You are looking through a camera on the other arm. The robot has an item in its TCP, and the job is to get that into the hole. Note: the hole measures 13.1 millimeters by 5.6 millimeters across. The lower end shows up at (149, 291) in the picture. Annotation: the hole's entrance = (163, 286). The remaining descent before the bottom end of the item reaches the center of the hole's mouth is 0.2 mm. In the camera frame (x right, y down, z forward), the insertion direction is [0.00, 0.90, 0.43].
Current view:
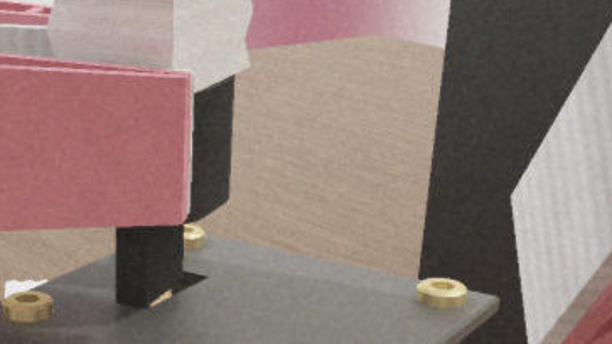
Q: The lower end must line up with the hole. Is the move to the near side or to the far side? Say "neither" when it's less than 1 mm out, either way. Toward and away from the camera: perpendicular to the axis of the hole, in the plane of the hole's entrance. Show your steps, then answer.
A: Lower end at (149, 291), hole at (163, 286)
Gap along the axis ≈ 0.2 mm
Pushed straight in, it lands at (149, 293)
Its miss has a component of 6.9 px to the near side
Scale that way ≈ 2.74 px/mm
Offset = 6.9 / 2.74 = 2.5 mm
So: far side

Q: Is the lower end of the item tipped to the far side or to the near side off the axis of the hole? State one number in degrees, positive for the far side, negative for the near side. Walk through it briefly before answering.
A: Lower end at (149, 291)
30 mm back along its center line: (154, 44)
If it were straight, that would be at (154, 44)
The difference has a component of 0.1 px to the near side
At about 1.46 px/mm, that's 0.1 / 1.46 = 0.1 mm
Its back end leans asin(0.1 / 30) = 0° that way
So: 0

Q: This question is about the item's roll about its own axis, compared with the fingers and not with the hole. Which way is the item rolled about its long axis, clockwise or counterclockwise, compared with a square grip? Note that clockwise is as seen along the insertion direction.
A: clockwise

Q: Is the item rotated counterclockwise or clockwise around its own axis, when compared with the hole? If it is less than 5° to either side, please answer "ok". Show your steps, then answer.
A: Across its lower end, its midline runs from (135, 289) to (163, 294)
Matched to the hole, that would run from (137, 288) to (162, 295)
So it's rolled about 10° counterclockwise
So: counterclockwise

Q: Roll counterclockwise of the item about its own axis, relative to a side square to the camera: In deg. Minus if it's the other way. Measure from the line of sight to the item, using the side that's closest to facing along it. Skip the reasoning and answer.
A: -24

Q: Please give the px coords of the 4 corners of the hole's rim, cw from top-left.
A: (114, 296), (173, 268), (209, 276), (152, 306)

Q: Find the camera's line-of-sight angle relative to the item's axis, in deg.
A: 70°

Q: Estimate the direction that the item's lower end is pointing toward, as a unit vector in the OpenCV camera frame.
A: [0.00, 0.90, 0.43]
